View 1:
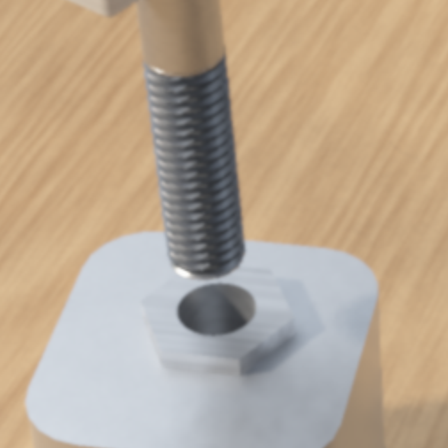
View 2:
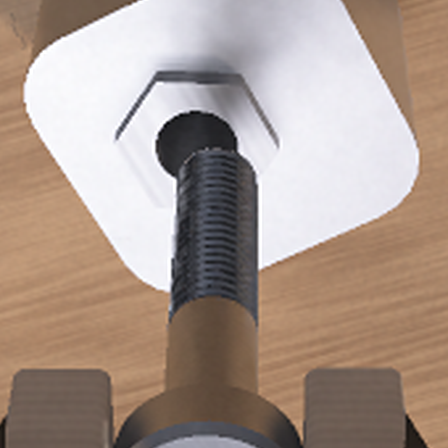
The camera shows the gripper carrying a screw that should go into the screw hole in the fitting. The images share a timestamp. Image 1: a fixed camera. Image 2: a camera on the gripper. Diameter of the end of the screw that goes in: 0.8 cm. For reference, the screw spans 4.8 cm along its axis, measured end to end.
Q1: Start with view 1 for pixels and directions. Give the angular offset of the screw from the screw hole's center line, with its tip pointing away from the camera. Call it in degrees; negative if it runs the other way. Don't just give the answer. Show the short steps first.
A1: If it were straight, the screw would be seen about 50° from end-on
It's seen about 50° from end-on
Its back end leans 50 - 50 = 0°
Answer: 0

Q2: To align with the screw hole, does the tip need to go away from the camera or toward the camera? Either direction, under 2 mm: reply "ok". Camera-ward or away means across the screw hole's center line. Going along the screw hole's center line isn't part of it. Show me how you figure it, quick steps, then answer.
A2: View 1: tip at [207, 257], screw hole at [216, 309]
View 2: tip at [217, 181], screw hole at [196, 148]
Let g be the gap along the axis, d the offset away from view 1's camera, and s the offset to the right in view 1
s ≈ -0.4 mm
In view 1 it looks 5.3 mm out along the axis: 0.75 g + 0.66 d = 5.3
In view 2 it looks 2.1 mm across the axis (right is positive): -0.66 d - 0.75 s = 2.1
Solving: g = 9.5 mm, d = -2.7 mm
Answer: away

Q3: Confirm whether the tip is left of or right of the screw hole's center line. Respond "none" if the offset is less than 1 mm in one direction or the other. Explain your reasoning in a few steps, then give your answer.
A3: Tip at [207, 257], screw hole at [216, 309]
Gap along the axis ≈ 9.5 mm
Pushed straight in, it lands at [214, 327]
Its miss has a component of 3.9 px left
Scale that way ≈ 9.65 px/mm
Offset = 3.9 / 9.65 = 0.4 mm
Answer: none
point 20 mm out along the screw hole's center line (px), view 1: [200, 157]
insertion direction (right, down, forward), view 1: [0.07, 0.79, 0.61]
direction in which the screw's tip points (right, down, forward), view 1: [0.07, 0.79, 0.61]
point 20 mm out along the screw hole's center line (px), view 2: [191, 256]
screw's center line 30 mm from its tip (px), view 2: [211, 367]
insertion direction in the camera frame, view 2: [-0.01, -0.62, 0.79]
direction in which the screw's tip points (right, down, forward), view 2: [0.00, -0.62, 0.78]
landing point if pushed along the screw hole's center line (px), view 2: [219, 133]

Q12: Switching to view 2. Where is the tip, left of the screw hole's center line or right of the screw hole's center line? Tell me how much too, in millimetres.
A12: right, 2.1 mm

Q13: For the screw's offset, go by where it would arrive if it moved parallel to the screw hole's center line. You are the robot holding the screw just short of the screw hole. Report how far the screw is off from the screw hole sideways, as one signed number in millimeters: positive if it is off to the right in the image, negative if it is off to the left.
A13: +2.1 mm
